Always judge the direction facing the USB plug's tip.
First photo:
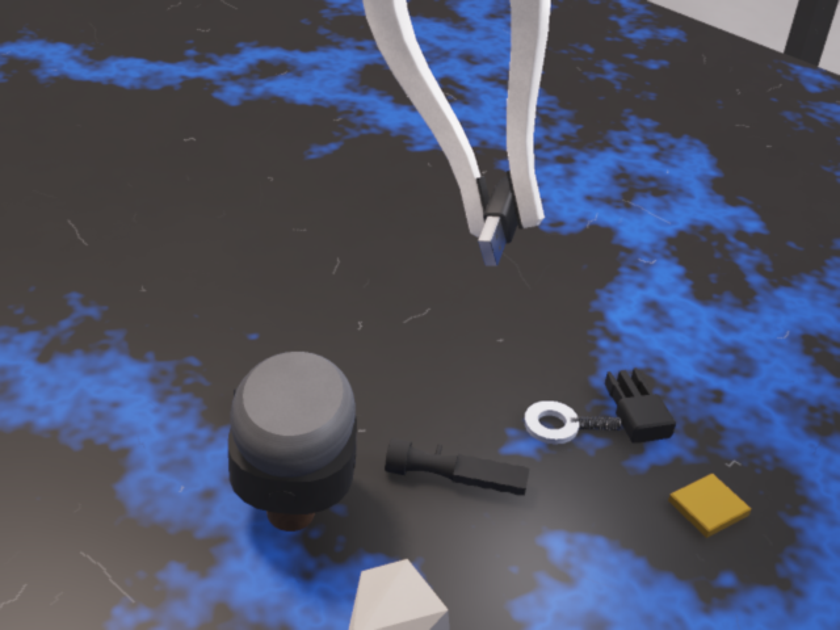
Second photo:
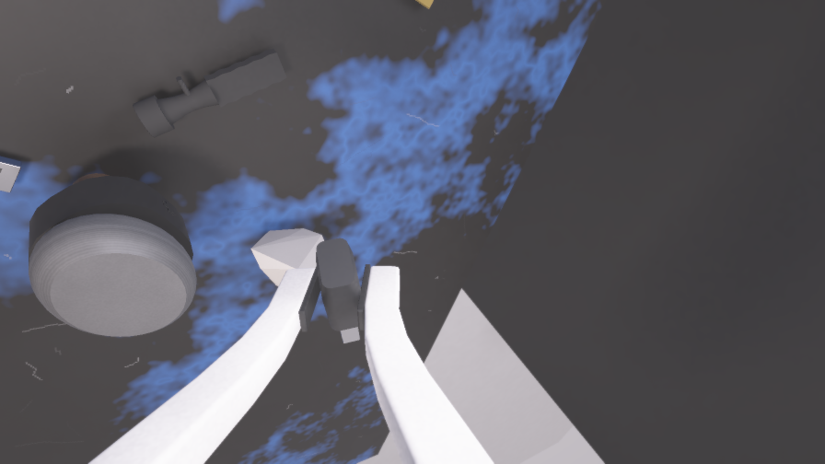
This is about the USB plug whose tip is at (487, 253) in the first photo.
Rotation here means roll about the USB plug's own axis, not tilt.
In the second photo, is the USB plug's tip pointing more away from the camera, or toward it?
Away
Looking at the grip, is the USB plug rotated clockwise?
Yes
